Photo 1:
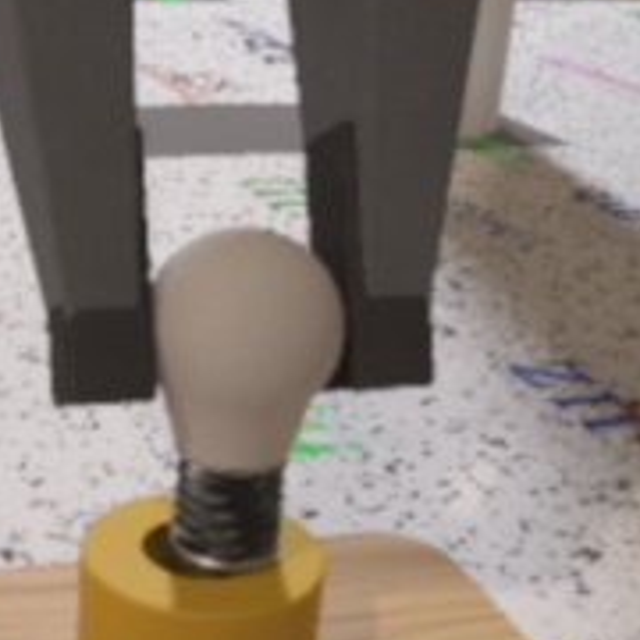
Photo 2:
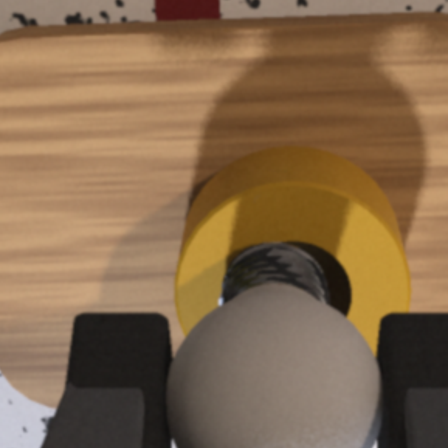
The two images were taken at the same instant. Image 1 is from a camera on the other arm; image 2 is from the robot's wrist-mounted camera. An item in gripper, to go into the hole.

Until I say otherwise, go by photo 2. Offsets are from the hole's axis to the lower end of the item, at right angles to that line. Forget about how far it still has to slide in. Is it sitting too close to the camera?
Yes
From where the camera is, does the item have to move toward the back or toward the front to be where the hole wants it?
back
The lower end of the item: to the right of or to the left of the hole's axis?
Left
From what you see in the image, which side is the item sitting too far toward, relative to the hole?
The left
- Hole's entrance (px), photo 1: x=202, y=547
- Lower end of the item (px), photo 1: x=224, y=544
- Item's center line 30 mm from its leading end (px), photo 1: x=245, y=277
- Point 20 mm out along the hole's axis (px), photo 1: x=214, y=376
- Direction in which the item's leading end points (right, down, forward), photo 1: [-0.03, 0.91, 0.41]
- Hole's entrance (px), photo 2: x=292, y=296
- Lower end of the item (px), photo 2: x=274, y=290
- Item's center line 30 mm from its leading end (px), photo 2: x=274, y=429
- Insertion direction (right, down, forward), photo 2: [0.00, -0.49, 0.87]
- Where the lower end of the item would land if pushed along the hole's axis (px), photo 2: x=274, y=286
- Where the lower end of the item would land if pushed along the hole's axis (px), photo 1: x=223, y=551
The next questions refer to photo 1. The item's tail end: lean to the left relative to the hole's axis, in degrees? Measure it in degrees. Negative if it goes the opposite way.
0
